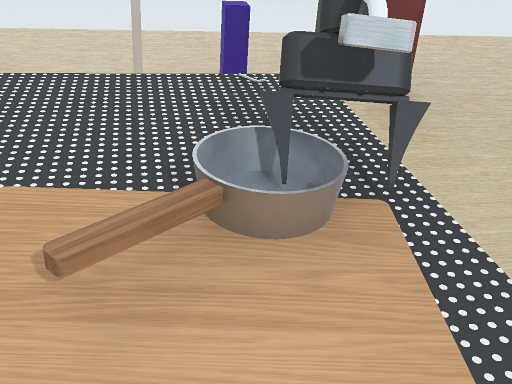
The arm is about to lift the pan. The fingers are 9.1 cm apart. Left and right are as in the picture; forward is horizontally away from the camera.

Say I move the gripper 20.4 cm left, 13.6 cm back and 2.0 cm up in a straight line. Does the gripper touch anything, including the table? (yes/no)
yes
